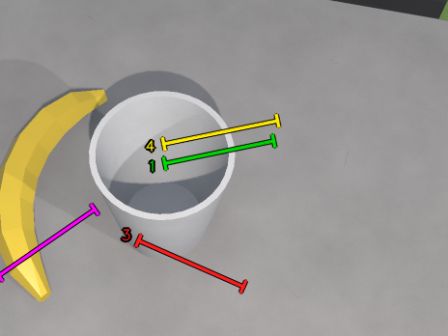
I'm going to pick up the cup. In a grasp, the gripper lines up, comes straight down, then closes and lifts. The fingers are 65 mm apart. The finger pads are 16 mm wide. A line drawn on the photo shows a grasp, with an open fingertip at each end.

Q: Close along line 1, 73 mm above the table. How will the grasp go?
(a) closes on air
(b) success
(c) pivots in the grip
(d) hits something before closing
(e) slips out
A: b
